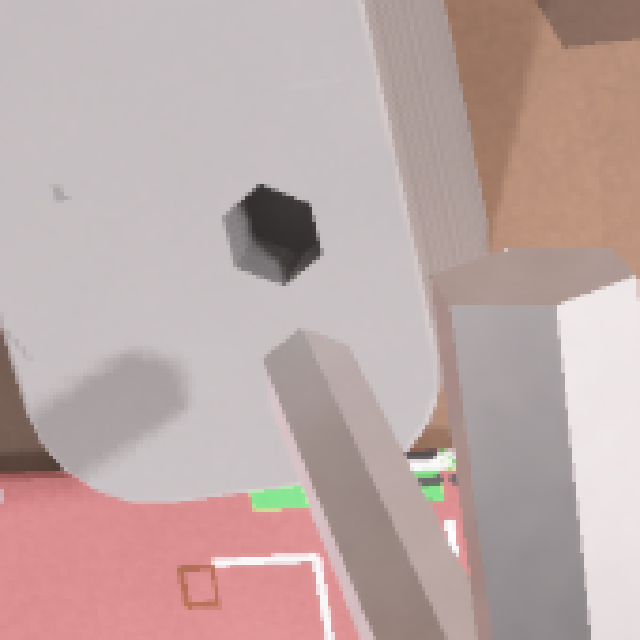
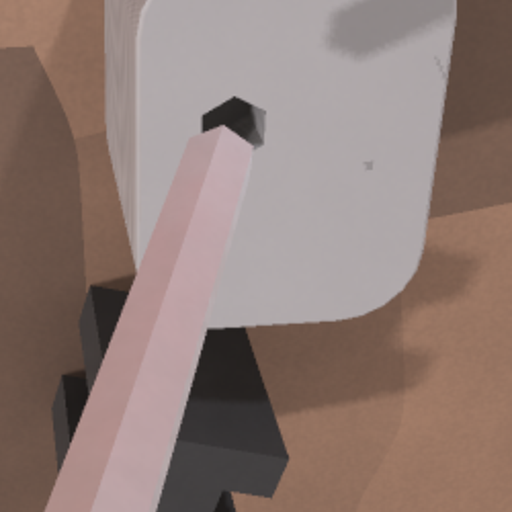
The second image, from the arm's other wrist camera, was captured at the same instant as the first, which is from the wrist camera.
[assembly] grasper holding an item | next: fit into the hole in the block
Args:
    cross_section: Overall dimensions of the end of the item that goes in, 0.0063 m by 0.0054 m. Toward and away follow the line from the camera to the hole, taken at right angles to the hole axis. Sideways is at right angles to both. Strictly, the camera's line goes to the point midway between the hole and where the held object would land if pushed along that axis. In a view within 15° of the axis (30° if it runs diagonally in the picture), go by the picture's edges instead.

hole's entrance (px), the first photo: (272, 235)
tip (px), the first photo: (308, 373)
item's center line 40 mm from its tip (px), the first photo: (418, 620)
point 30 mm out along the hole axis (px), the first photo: (174, 385)
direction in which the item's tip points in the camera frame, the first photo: [-0.27, -0.44, 0.86]
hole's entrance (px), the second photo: (233, 130)
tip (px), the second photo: (219, 156)
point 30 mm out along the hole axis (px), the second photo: (301, 292)
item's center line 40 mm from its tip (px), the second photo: (127, 434)
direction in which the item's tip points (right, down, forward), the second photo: [0.29, -0.53, 0.80]
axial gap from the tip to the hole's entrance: 15.5 mm
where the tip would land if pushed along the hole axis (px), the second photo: (192, 85)
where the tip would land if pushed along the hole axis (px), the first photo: (347, 297)

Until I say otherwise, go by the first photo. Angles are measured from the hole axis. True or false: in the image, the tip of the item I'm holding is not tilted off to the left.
False

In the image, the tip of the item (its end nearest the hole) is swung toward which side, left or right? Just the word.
left

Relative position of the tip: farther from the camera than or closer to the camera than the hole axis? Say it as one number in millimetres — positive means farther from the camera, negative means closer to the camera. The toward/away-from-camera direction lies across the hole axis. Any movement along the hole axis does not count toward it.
1.0

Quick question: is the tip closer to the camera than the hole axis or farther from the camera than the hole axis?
farther

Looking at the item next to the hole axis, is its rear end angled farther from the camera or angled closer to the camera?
closer

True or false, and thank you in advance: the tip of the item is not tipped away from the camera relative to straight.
False

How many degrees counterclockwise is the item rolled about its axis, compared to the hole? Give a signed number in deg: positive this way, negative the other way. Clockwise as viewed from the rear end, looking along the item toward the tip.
-4.4

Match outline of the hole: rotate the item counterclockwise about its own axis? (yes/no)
yes

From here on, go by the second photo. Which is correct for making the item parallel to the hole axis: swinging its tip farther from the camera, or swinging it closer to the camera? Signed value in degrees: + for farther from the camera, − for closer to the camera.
-7.8

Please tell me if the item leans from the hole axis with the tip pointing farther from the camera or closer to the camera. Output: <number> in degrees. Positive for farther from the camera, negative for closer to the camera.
7.8
